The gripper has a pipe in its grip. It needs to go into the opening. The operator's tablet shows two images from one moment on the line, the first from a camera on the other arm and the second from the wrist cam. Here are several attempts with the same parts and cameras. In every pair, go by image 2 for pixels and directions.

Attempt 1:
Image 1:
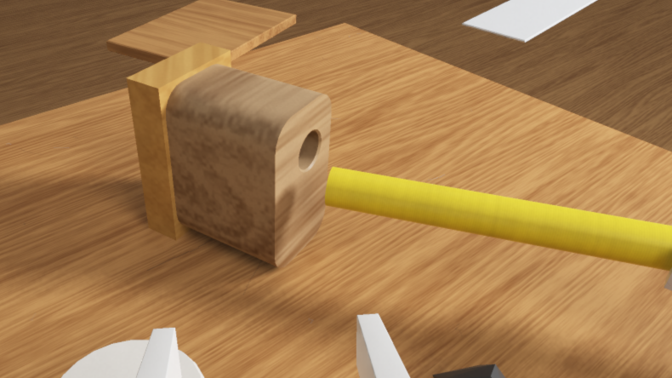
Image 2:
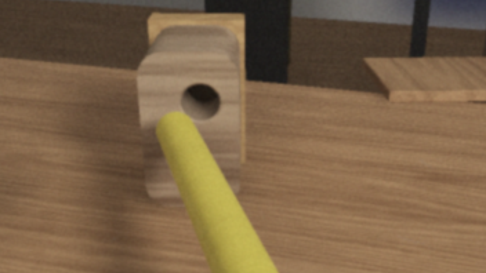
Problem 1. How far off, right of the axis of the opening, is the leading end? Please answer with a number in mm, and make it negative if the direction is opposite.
-6.2

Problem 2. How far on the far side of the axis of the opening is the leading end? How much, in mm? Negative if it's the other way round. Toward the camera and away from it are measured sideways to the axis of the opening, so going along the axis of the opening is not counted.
+7.2
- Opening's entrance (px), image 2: (200, 103)
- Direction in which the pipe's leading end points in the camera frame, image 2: [-0.32, -0.38, 0.87]

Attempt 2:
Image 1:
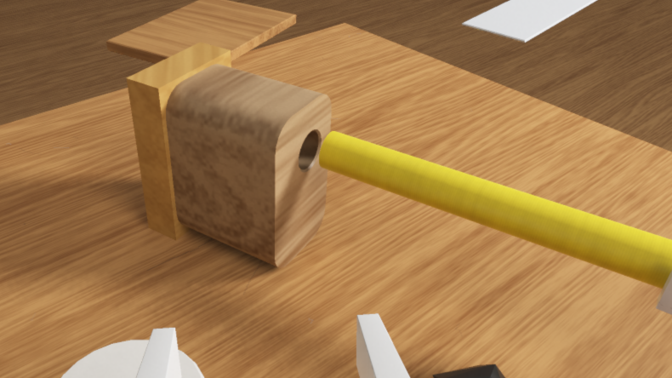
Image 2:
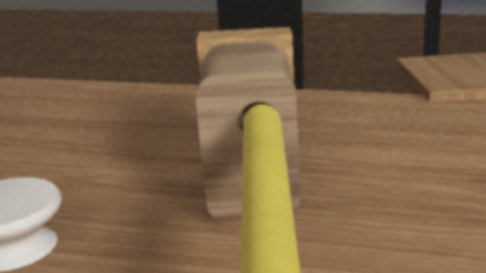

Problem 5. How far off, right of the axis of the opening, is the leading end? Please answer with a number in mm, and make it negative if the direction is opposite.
+1.2

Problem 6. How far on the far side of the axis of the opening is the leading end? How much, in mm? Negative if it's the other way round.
-2.0
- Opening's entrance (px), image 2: (258, 121)
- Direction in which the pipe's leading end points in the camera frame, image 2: [-0.05, -0.41, 0.91]

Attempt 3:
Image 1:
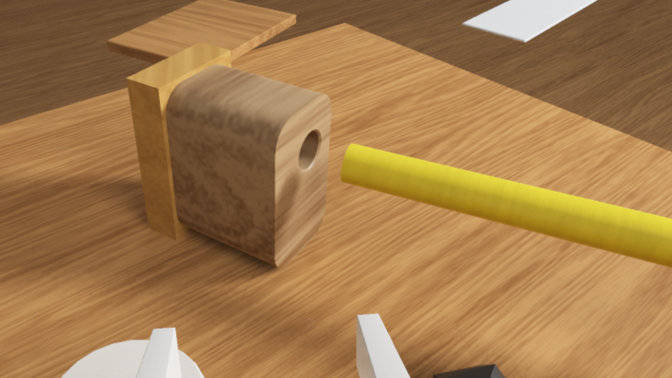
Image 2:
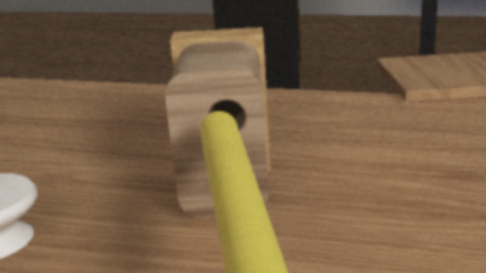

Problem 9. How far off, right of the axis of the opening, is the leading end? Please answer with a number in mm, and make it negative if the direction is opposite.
-2.6

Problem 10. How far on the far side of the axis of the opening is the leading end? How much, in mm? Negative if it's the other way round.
-1.4
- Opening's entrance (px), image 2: (226, 118)
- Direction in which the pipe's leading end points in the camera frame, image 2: [-0.19, -0.39, 0.90]

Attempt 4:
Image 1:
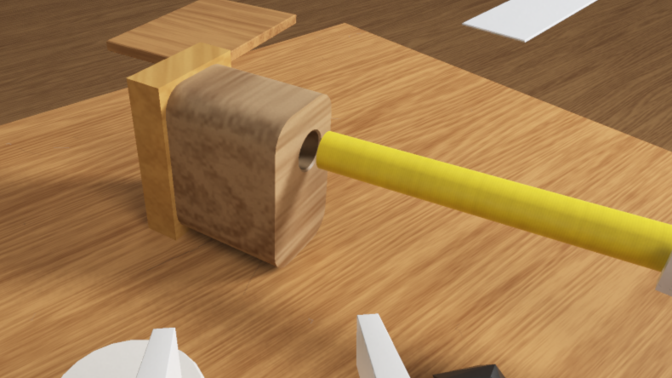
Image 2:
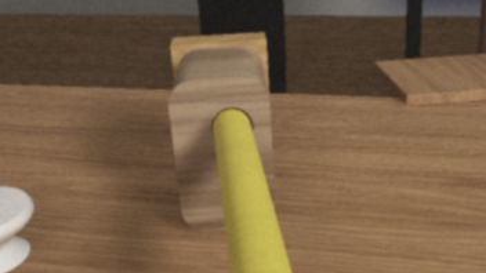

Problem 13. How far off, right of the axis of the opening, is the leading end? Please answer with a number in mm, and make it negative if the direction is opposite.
-0.3

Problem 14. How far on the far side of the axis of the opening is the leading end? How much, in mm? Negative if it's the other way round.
-2.3
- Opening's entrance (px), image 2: (232, 127)
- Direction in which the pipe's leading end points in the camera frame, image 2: [-0.15, -0.39, 0.91]

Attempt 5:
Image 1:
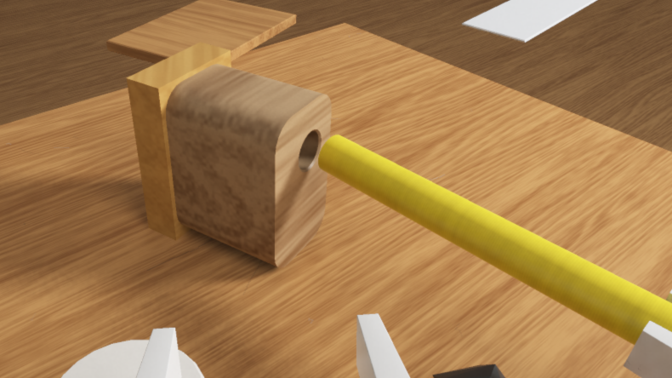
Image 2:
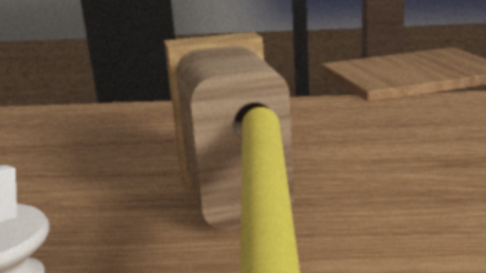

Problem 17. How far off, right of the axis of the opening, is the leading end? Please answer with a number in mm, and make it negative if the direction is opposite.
+0.8

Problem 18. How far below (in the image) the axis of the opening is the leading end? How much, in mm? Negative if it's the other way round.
-1.4
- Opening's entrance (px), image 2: (253, 122)
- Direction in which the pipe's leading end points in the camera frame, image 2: [-0.06, -0.40, 0.91]
